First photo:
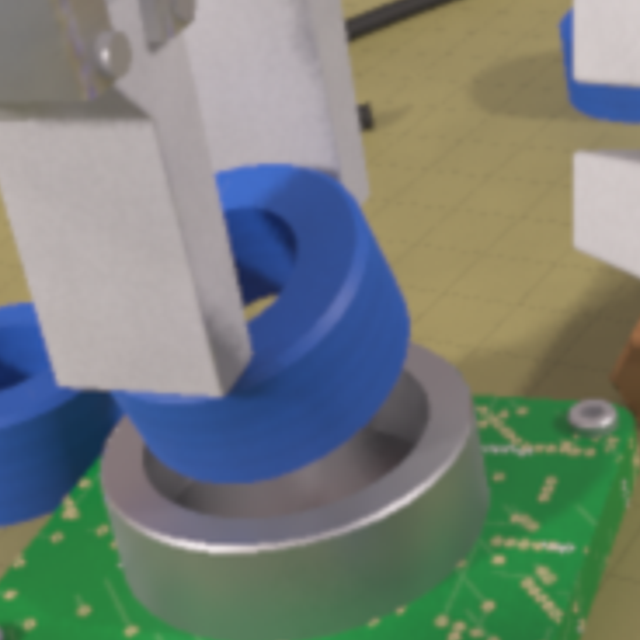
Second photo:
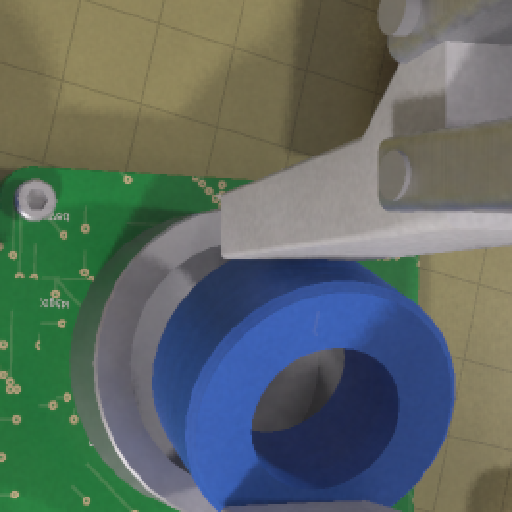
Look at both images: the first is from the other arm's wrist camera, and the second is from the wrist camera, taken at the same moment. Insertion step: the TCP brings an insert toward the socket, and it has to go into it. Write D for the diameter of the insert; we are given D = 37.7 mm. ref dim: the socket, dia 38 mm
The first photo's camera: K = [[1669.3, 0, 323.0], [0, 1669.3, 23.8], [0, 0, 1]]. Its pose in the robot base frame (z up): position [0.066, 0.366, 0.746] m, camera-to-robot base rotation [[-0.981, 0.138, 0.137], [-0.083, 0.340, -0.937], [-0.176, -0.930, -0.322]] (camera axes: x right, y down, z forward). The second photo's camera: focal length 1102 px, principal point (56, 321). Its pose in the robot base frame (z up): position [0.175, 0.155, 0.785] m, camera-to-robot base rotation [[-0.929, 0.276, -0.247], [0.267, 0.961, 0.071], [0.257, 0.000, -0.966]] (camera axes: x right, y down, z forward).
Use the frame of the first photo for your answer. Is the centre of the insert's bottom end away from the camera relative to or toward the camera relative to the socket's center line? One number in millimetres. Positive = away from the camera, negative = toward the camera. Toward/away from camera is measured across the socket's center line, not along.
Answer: 0.0

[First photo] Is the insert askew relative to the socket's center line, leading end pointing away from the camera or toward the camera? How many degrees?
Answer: away, 17°

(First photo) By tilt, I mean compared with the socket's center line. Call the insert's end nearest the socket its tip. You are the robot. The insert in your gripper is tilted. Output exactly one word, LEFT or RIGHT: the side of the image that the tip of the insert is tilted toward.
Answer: RIGHT

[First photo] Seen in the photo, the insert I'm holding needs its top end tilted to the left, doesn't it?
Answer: No

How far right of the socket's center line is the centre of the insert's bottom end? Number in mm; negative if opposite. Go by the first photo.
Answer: 0.0
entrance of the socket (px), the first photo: (285, 427)
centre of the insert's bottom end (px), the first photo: (270, 357)
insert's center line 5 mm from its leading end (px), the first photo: (255, 332)
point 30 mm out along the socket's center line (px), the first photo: (241, 221)
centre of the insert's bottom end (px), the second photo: (277, 368)
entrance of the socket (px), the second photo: (247, 365)
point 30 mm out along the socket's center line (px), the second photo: (346, 374)
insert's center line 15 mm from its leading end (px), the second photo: (319, 413)
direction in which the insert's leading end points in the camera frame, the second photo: [-0.18, -0.36, 0.92]
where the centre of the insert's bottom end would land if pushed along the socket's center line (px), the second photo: (246, 365)
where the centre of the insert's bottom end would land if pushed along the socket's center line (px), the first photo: (285, 427)
